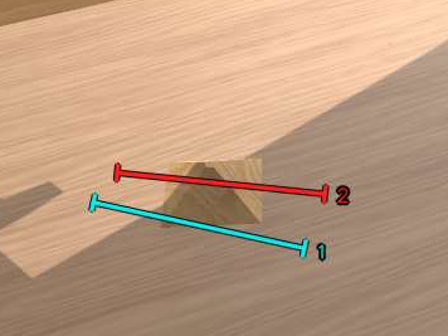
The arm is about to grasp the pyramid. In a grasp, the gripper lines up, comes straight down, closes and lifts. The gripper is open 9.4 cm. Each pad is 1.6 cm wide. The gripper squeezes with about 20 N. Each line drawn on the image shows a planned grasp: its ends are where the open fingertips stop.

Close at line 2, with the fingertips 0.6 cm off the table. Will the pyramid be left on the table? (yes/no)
yes
